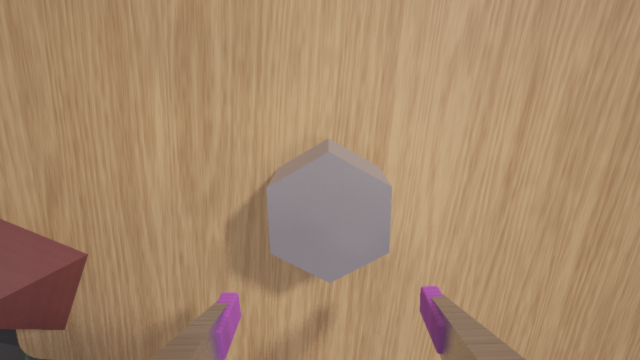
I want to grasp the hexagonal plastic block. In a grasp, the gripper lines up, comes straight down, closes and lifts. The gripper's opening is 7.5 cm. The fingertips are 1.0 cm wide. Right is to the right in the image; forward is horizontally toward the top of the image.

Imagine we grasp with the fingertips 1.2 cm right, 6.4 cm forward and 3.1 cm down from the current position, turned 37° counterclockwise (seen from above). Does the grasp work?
No
